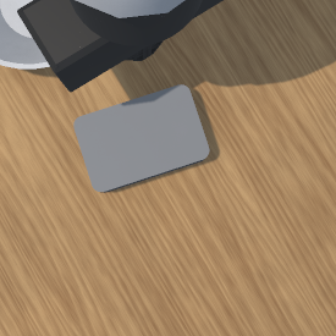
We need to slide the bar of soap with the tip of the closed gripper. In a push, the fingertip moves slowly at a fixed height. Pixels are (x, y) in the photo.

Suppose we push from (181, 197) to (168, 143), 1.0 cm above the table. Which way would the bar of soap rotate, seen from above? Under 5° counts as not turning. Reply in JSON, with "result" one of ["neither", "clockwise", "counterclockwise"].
{"result": "counterclockwise"}
